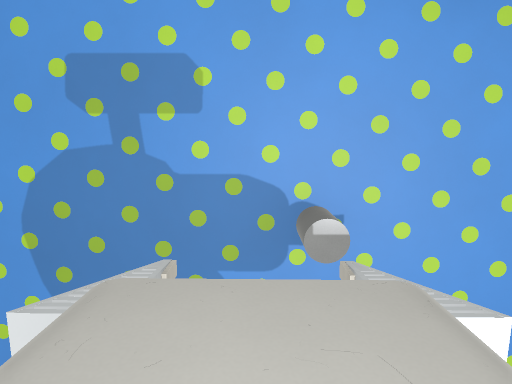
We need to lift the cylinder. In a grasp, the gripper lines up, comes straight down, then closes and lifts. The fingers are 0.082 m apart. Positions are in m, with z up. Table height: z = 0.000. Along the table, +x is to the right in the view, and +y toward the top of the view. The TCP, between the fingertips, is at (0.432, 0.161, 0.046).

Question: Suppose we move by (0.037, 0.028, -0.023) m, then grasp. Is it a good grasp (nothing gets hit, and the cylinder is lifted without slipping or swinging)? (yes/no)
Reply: no

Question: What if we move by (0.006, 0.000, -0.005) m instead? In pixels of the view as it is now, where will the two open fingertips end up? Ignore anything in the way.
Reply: (192, 263) and (349, 264)

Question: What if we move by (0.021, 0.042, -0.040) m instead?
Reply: (225, 176) and (360, 177)
